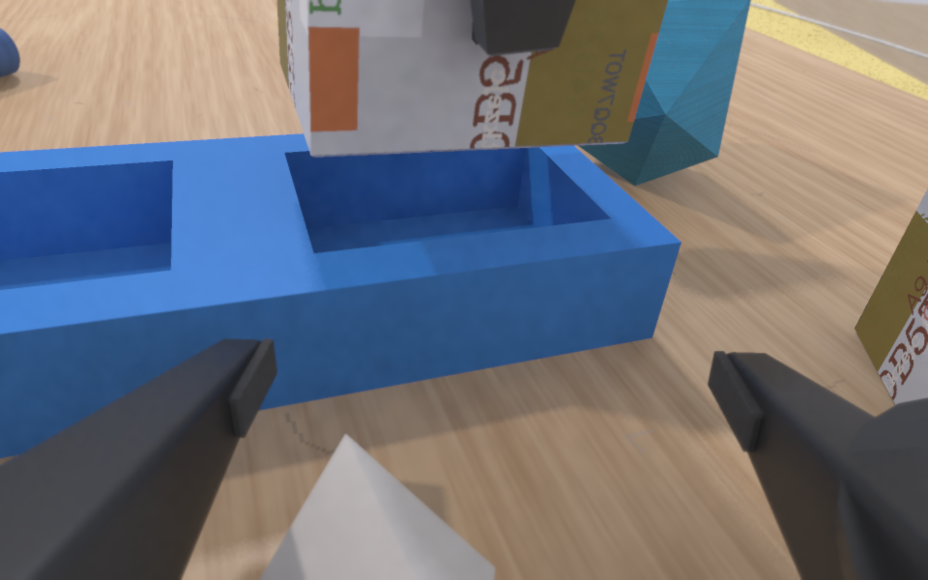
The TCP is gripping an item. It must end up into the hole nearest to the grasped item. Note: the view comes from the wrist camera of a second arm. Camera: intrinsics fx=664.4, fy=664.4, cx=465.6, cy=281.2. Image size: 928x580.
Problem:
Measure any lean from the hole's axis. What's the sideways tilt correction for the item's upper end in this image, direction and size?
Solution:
Left, 2°

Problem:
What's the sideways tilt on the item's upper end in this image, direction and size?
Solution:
Right, 2°

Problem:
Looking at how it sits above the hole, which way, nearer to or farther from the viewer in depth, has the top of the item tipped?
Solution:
Toward the viewer

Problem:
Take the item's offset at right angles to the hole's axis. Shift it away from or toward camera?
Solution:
Away
